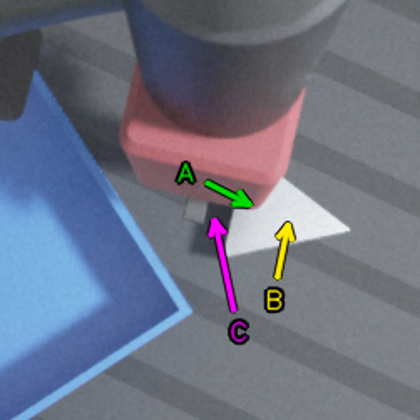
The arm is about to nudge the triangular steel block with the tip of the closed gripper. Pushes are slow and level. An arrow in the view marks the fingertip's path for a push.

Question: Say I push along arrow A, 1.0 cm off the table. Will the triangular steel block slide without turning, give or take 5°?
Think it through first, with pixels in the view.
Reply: The push goes from (207, 183) to (248, 204).
In the view, it goes mostly right.
The center of mass is at (271, 215).
The push's line passes through the center of mass.
Pushing right, through the center of mass, slides it with almost no turn.
Answer: Yes.
